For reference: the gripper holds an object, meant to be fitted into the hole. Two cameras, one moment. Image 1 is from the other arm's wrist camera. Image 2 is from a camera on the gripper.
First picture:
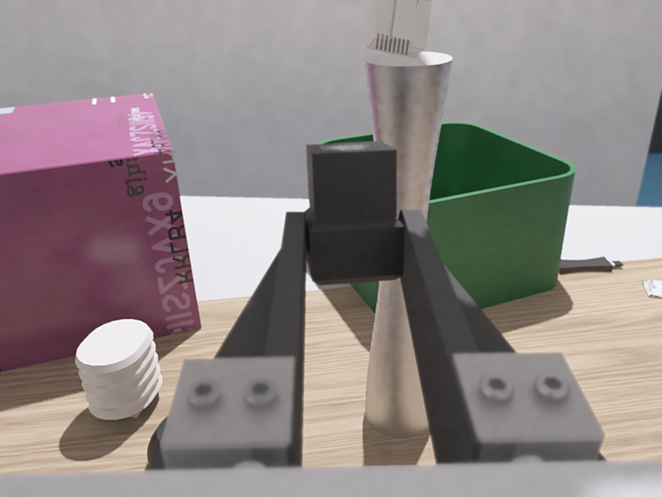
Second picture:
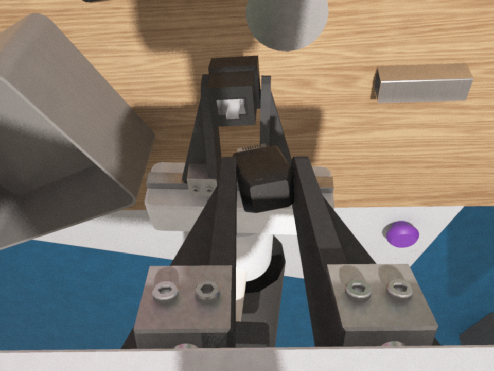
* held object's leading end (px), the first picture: (395, 49)
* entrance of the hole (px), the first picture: (348, 146)
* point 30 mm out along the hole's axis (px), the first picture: (345, 15)
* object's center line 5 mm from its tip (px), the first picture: (398, 27)
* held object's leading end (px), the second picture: (252, 153)
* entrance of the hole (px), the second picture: (231, 107)
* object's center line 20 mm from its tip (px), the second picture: (259, 169)
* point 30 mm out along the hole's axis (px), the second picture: (224, 144)
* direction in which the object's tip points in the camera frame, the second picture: [-0.11, -0.36, 0.93]
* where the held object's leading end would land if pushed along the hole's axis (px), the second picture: (254, 126)
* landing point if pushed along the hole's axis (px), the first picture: (395, 149)
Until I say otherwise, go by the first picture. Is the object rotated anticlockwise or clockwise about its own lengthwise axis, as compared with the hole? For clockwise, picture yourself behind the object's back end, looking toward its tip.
anticlockwise
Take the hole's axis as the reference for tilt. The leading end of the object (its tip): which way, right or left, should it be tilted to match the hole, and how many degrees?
Right, 8.6°
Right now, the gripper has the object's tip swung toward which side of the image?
Left
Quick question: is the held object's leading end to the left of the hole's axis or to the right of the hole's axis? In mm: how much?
11.1 mm right
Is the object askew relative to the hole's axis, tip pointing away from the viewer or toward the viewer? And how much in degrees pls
17.7 degrees toward
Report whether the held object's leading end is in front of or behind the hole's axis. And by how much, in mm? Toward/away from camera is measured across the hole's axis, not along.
8.4 mm in front
